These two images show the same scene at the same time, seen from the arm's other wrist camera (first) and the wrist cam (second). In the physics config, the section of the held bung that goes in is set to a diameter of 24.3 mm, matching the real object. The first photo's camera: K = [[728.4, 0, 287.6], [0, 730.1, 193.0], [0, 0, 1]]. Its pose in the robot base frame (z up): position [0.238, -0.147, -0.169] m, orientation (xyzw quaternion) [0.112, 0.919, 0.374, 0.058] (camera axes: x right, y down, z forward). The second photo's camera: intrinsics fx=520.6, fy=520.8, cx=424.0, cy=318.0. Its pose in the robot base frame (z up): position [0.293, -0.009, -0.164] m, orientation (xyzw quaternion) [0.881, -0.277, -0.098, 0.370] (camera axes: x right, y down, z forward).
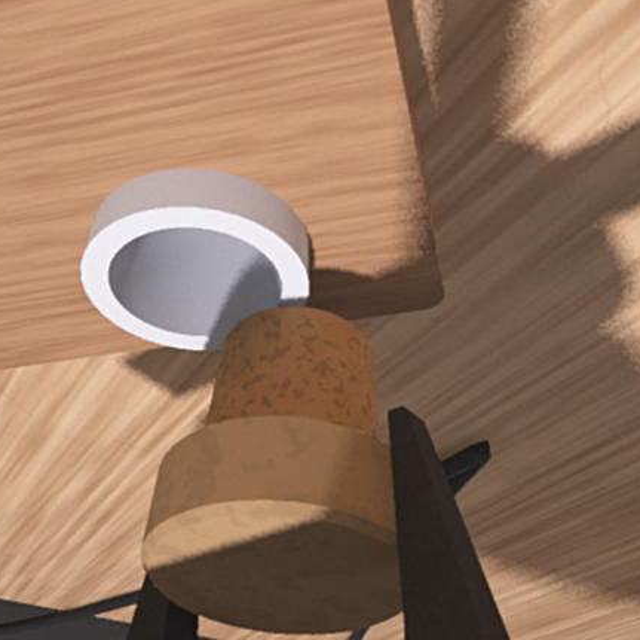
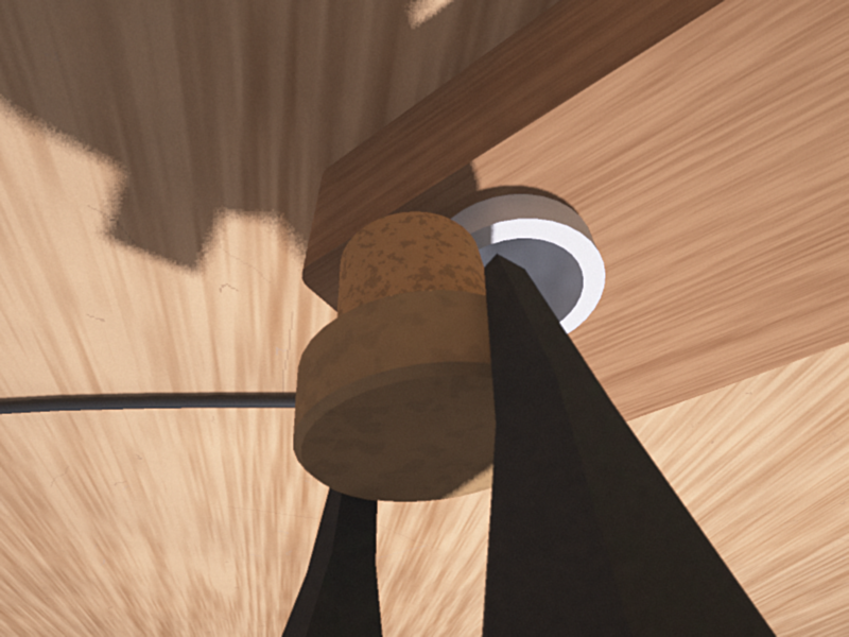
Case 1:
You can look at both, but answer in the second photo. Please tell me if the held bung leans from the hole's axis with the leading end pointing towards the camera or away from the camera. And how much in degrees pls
4° towards
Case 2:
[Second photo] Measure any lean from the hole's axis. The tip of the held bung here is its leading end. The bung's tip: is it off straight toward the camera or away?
Toward, by 4°.
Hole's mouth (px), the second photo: [514, 293]
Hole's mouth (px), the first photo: [195, 286]
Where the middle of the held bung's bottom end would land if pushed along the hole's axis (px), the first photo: [297, 344]
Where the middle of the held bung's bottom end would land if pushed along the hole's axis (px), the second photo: [410, 259]
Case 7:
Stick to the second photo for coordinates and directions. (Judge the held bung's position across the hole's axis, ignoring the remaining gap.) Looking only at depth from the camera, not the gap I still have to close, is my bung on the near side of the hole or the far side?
It's on the near side.
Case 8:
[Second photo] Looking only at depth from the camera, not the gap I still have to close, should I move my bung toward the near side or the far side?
Toward the far side.
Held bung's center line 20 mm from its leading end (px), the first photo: [288, 480]
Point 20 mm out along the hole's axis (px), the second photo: [534, 382]
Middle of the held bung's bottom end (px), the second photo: [410, 268]
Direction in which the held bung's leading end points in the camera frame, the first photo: [0.07, -0.63, 0.77]
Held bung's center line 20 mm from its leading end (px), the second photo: [422, 366]
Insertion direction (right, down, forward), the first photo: [0.02, -0.70, 0.71]
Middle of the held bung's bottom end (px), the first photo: [297, 357]
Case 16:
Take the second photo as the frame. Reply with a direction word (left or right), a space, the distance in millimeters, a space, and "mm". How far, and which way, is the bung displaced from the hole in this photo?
left 17.0 mm
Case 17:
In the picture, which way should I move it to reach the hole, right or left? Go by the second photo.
right
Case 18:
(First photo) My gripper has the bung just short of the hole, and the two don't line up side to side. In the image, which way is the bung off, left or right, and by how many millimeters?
Right, 15.7 mm
